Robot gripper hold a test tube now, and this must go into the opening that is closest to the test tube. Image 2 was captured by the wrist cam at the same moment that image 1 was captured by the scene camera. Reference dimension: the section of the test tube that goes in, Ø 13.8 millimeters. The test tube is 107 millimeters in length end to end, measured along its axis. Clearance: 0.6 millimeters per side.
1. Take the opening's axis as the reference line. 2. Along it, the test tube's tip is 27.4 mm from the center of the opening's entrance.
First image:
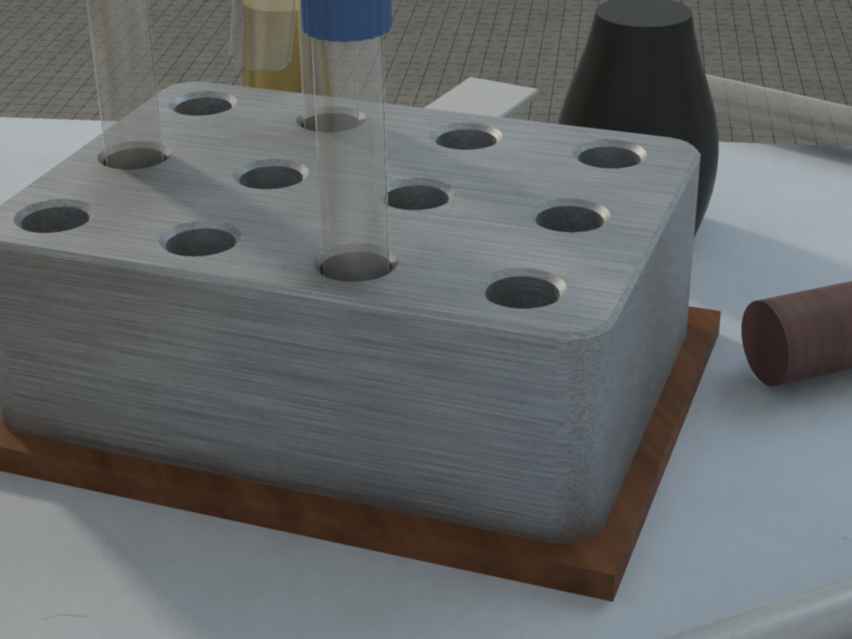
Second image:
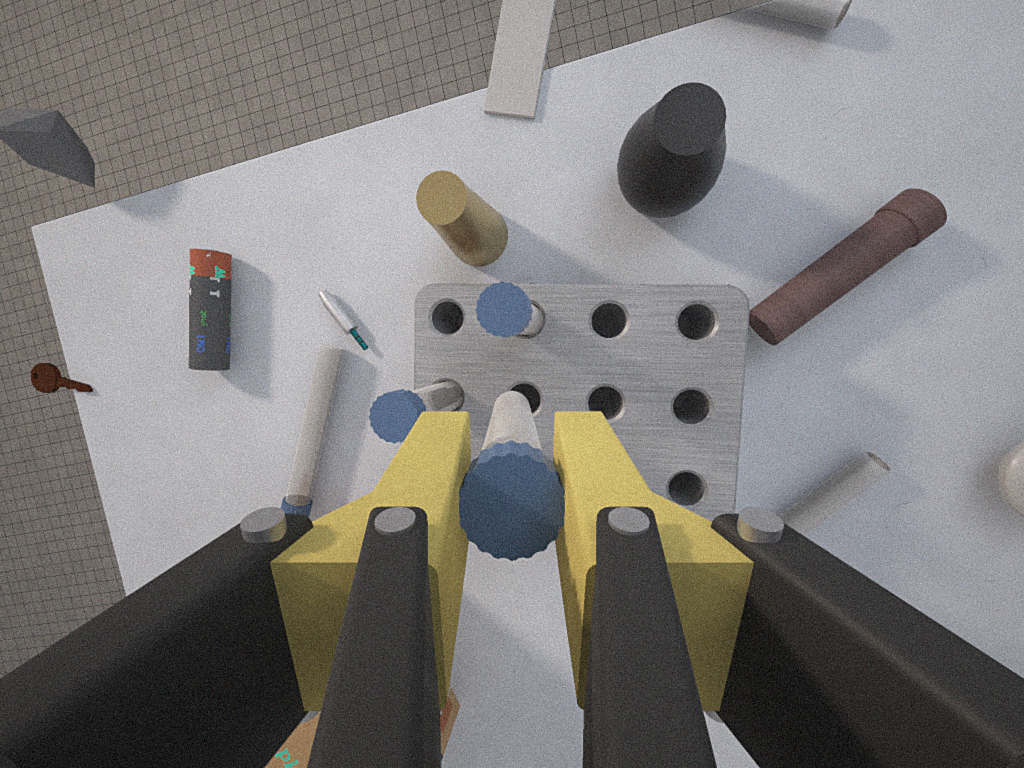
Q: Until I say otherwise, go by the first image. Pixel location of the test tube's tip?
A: (259, 60)
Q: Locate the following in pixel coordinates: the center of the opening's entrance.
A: (270, 173)
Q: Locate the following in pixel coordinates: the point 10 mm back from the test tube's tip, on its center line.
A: (262, 18)
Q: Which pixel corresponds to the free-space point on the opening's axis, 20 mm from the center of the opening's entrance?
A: (265, 92)
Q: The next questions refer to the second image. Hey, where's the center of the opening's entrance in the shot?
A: (523, 400)
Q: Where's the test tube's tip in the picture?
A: (511, 408)
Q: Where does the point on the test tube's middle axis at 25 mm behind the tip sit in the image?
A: (511, 419)
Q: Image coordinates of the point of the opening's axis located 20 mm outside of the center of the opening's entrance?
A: (517, 406)
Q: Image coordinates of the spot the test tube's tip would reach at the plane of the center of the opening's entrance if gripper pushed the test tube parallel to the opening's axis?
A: (521, 399)
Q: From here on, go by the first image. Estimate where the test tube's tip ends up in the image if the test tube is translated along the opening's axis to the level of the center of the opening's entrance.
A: (267, 172)
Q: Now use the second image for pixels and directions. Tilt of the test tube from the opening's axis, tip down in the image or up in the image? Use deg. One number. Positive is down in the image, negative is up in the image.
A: 0
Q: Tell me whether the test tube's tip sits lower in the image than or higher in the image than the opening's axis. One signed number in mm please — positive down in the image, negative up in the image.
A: -0.2
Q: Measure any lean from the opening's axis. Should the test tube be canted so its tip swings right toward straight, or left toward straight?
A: Right
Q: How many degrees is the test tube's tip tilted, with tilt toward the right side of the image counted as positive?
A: -9°
